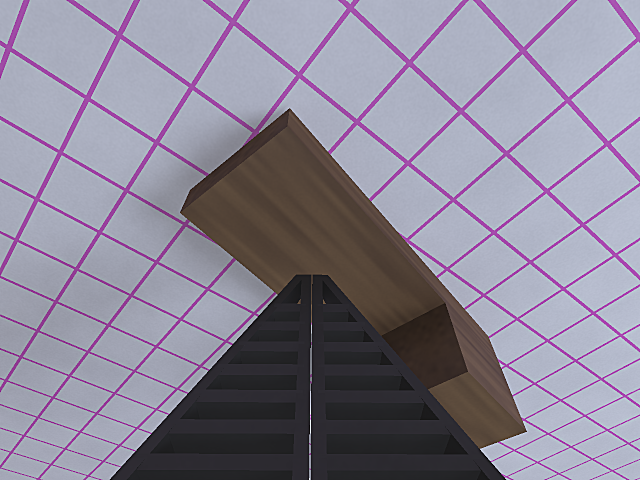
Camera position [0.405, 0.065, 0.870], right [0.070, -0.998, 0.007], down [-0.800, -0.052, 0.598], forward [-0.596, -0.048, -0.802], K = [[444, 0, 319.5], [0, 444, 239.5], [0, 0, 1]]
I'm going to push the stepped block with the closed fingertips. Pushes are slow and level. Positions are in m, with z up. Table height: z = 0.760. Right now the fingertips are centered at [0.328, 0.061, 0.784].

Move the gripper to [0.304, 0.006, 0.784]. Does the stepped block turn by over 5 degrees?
Yes.

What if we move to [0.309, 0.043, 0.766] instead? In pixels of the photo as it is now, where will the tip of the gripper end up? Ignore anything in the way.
[365, 290]

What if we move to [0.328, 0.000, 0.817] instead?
[607, 404]

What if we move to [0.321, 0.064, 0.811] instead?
[295, 385]

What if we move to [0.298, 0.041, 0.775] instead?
[369, 334]

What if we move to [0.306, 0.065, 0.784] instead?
[294, 338]
